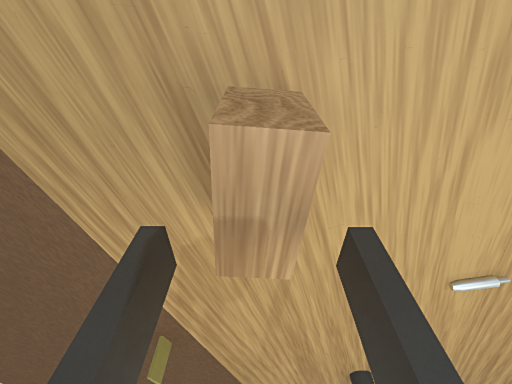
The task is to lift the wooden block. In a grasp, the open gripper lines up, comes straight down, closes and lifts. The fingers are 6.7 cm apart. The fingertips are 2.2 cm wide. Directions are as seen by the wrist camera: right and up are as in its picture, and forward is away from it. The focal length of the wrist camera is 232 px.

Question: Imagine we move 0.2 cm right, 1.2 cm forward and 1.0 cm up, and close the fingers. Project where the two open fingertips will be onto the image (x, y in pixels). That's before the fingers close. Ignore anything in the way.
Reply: (186, 217) and (336, 217)

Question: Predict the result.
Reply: It's held firmly, and lifts cleanly.
